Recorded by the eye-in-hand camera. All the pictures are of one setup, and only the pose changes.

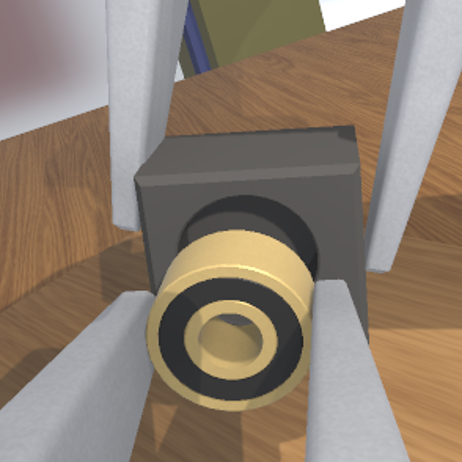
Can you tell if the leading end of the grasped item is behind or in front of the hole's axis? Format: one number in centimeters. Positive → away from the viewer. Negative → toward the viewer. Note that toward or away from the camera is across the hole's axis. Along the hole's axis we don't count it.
0.00
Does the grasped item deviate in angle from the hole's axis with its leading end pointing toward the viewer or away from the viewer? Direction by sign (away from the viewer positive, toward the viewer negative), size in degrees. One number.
0
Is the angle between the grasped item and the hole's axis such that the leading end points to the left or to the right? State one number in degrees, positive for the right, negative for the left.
0
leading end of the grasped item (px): (239, 300)

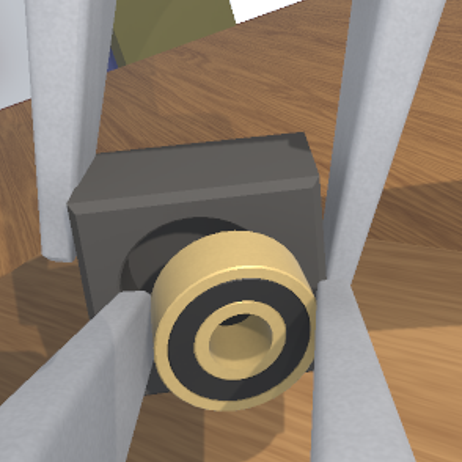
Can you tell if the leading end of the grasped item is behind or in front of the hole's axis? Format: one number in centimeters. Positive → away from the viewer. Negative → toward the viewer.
0.06
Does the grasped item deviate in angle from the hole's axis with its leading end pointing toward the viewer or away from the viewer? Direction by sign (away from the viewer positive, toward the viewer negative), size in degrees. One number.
0
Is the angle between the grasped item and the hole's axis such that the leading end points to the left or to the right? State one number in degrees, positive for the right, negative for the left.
-8
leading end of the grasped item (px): (229, 300)

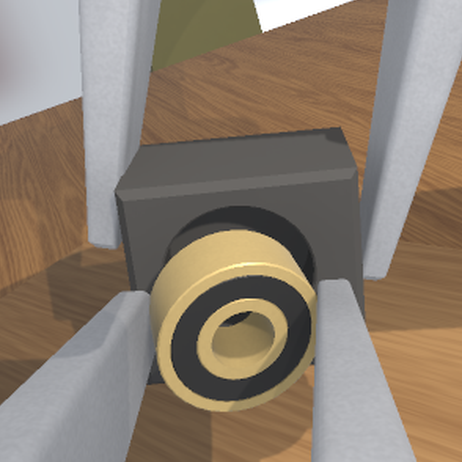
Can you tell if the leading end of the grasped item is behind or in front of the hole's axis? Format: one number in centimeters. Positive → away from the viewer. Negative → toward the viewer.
0.16
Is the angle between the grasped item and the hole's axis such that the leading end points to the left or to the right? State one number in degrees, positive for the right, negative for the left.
-14
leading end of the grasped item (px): (228, 301)

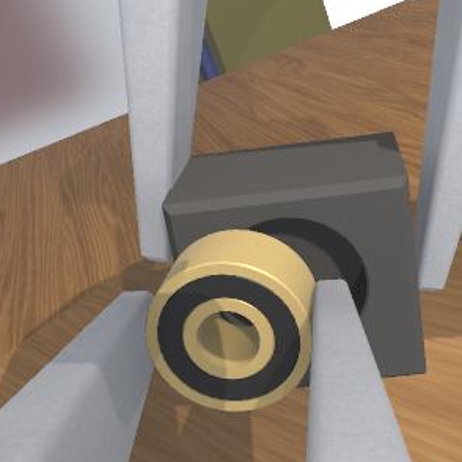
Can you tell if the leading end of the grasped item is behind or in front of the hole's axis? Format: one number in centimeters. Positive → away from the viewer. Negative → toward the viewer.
0.20
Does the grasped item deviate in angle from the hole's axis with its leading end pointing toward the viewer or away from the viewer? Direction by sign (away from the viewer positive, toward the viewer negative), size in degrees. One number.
1
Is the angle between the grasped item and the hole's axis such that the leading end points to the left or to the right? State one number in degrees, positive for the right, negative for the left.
5
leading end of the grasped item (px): (242, 300)

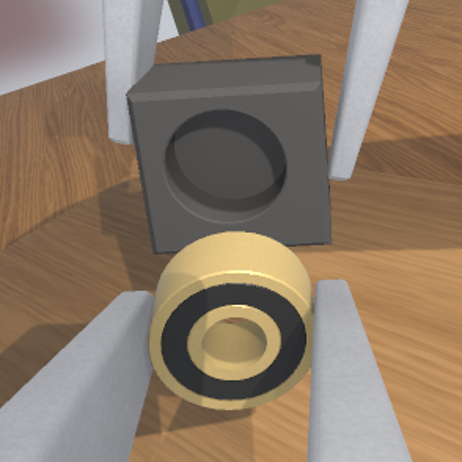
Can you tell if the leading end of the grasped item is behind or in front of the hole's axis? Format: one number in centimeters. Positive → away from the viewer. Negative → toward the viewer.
0.58
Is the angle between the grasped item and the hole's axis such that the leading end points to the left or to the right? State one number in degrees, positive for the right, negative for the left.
-6
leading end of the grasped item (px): (234, 299)

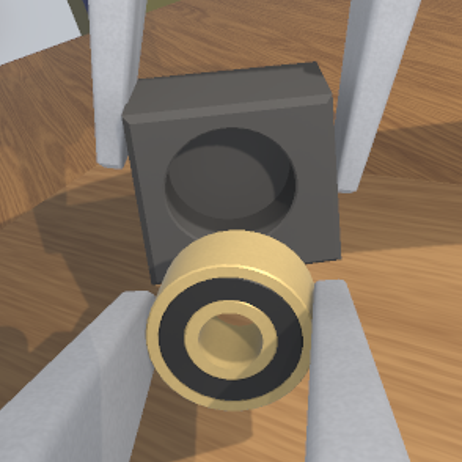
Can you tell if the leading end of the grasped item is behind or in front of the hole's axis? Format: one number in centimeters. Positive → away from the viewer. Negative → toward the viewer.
0.72
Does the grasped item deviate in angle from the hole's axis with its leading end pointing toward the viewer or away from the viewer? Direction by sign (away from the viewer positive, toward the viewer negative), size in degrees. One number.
4
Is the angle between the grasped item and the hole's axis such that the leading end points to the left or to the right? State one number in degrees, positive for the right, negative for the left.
8
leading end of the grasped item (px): (239, 300)
